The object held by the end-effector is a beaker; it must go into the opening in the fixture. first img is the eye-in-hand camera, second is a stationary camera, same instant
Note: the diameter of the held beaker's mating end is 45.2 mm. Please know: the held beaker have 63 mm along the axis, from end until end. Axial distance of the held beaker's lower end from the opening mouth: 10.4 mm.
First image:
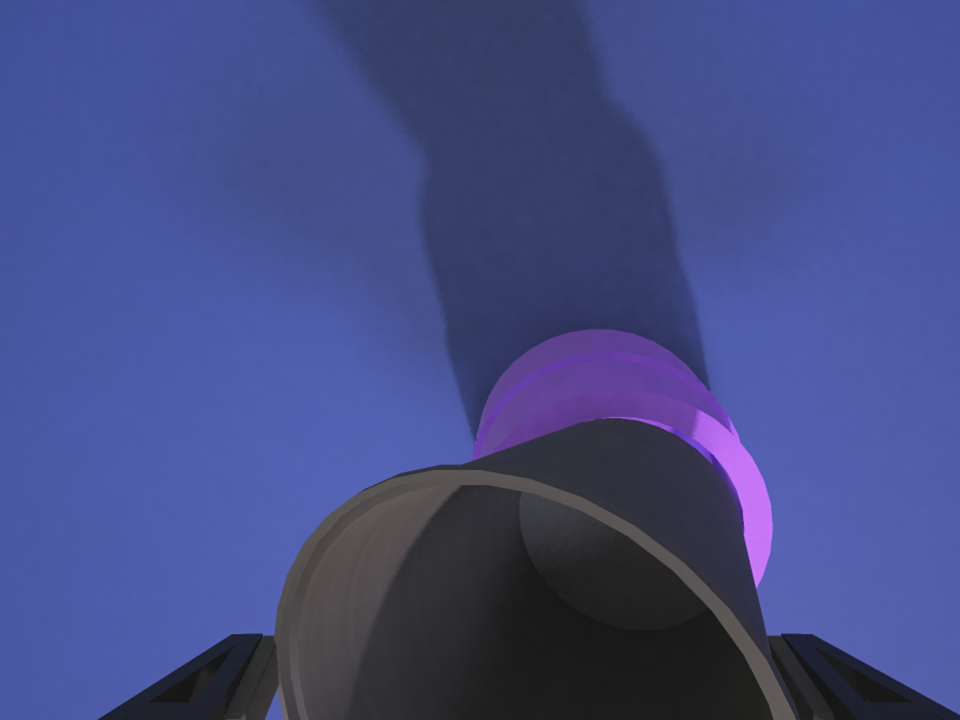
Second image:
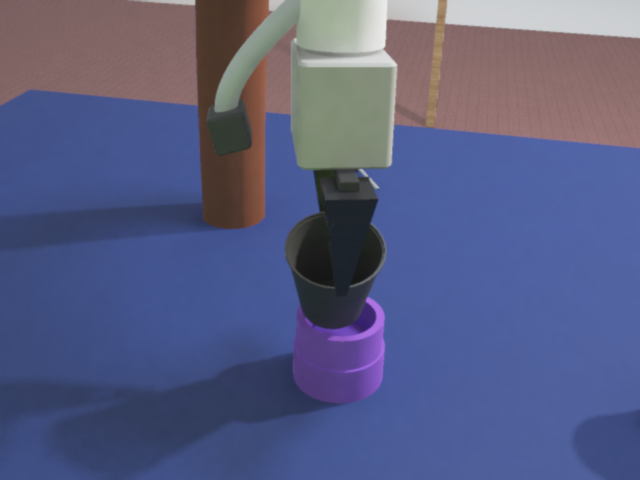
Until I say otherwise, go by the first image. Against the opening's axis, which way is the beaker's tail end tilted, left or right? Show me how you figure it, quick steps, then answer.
Leading end at [622, 527]
50 mm back along its center line: [536, 676]
If it were straight, that would be at [667, 706]
The difference has a component of 121.8 px left
At about 7.54 px/mm, that's 121.8 / 7.54 = 16.2 mm
Its tail end leans asin(16.2 / 50) = 19° that way, so its leading end points right
Answer: left

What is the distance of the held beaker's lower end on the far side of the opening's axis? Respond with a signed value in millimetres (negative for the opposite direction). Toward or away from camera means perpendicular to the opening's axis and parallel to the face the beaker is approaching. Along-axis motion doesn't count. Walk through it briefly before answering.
The first image: leading end at [622, 527], opening at [617, 534]
The second image: leading end at [331, 303], opening at [340, 314]
Let g be the gap along the axis, d the offset away from the first image's camera, and s the offset to the right in the first image
s ≈ 1.3 mm
In the first image it looks -1.2 mm out along the axis: 0.47 g + 0.88 d - 0.01 s = -1.2
In the second image it looks 7.7 mm out along the axis: 0.82 g + 0.22 d + 0.52 s = 7.7
Solving: g = 10.4 mm, d = -6.9 mm
Answer: -6.9

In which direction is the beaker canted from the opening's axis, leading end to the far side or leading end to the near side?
far side

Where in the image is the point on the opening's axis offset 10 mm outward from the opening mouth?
[622, 558]

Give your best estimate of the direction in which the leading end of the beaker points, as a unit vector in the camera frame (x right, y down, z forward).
[0.41, -0.19, 0.89]

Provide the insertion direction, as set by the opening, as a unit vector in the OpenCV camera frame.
[0.08, -0.23, 0.97]

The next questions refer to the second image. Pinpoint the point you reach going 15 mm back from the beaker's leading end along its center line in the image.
[332, 291]

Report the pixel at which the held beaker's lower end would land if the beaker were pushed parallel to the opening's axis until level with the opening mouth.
[331, 315]

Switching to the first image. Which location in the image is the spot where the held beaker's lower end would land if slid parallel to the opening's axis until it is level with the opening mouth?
[616, 504]

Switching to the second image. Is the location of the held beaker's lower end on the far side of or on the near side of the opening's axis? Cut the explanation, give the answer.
near side

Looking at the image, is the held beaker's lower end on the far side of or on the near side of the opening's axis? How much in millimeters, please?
1.4 mm to the near side
